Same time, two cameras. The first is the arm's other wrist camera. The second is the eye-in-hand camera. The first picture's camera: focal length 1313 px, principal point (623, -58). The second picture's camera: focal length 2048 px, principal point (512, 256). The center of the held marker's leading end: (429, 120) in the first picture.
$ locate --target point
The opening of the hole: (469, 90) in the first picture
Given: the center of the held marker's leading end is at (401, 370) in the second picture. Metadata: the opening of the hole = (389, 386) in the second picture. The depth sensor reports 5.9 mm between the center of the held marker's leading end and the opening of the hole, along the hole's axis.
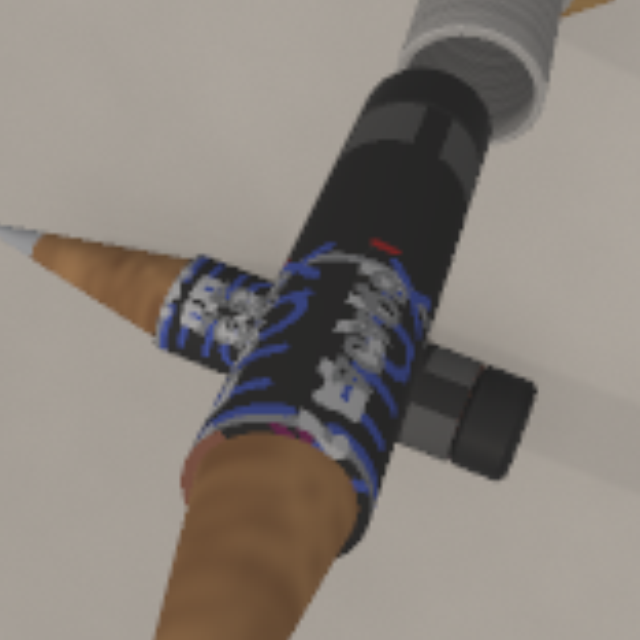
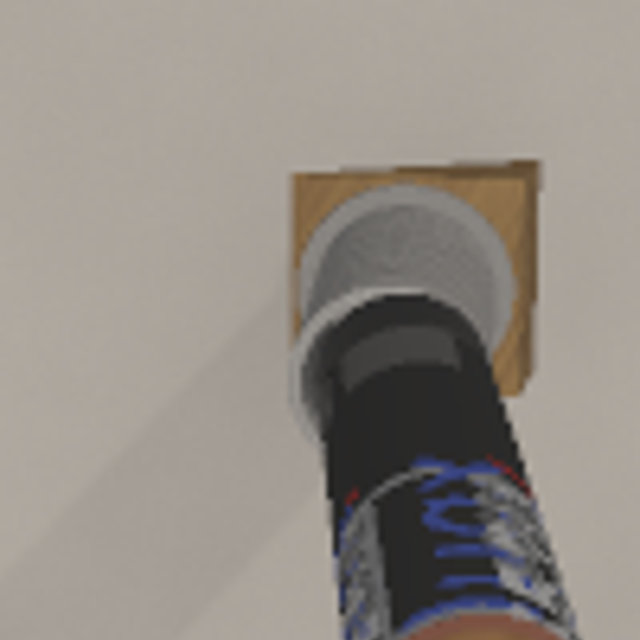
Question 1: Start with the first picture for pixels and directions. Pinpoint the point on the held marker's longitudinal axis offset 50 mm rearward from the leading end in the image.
(304, 426)
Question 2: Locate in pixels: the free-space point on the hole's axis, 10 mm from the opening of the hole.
(455, 143)
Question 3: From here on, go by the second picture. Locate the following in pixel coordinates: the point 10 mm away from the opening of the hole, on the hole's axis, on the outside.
(382, 426)
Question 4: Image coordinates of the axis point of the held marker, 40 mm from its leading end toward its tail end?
(448, 587)
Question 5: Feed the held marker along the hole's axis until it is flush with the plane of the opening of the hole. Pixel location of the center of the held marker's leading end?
(405, 349)
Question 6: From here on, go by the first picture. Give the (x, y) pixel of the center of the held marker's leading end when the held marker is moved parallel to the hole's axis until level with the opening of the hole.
(438, 90)
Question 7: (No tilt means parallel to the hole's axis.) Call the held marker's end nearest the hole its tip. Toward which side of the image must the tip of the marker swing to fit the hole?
Left
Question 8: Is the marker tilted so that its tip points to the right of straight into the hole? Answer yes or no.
yes
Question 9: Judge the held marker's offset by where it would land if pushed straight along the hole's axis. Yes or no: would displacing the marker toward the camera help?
Yes
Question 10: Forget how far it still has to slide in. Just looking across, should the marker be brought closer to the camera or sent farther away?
closer
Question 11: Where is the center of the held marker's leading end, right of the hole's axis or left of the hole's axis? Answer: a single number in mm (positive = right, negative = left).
-4
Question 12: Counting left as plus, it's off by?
4 mm
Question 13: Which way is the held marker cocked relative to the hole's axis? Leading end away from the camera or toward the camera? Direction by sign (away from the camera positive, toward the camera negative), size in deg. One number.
+7.6
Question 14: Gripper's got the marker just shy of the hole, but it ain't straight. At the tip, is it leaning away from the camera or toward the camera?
Away
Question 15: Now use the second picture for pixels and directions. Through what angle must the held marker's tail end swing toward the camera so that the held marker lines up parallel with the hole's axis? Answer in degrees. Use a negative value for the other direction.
+1.4
